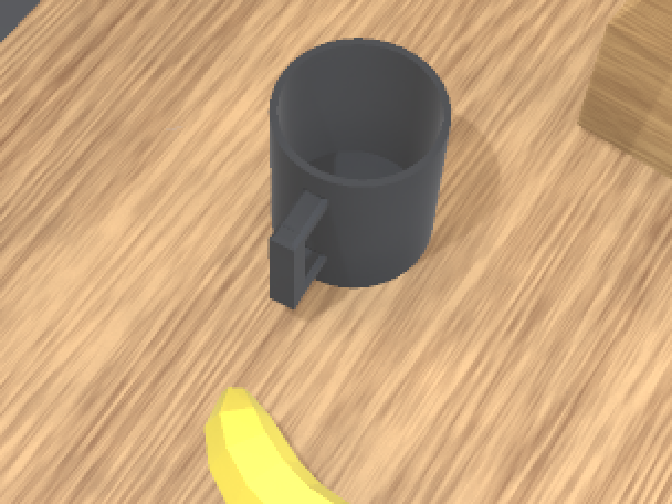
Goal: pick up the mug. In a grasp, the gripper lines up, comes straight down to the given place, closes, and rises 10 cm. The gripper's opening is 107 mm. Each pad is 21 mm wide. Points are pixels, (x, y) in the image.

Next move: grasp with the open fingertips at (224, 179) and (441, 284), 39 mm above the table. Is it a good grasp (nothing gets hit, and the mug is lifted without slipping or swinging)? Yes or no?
Yes
